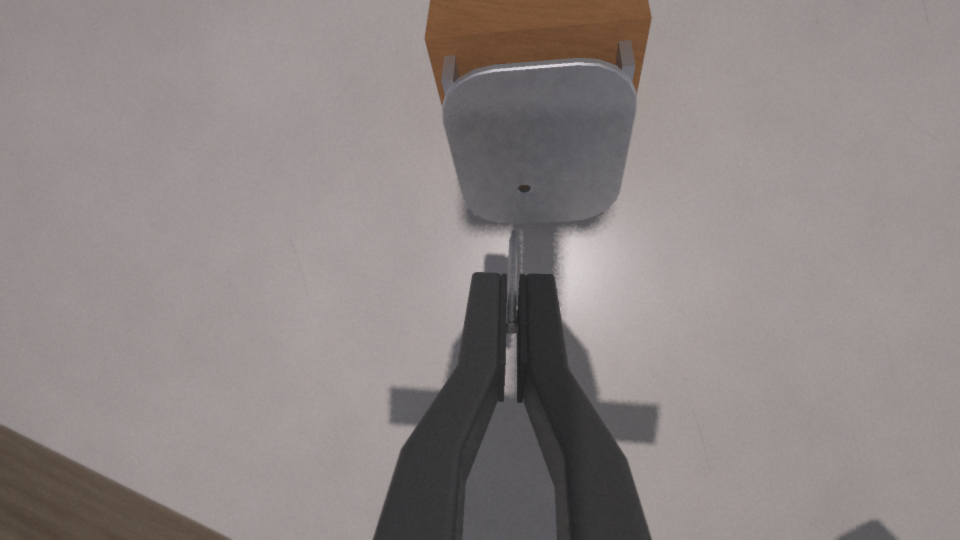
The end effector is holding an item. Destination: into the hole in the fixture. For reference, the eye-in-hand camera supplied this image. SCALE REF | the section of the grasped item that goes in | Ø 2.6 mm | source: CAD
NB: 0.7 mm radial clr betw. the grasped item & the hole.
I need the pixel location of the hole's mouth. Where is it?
[524, 189]

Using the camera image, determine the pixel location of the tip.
[513, 230]

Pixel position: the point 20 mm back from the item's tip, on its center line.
[512, 287]

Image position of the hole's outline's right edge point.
[530, 189]

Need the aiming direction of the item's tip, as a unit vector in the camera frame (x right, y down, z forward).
[0.04, -0.88, 0.48]

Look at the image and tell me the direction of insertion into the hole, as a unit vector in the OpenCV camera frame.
[0.04, -0.88, 0.48]

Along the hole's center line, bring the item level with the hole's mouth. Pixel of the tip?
[513, 195]

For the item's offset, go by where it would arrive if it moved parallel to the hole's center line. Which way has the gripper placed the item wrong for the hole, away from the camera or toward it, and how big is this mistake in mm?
Away from the camera, 3 mm.

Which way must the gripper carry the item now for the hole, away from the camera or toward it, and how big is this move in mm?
Toward the camera, 3 mm.

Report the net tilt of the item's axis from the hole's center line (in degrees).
0°
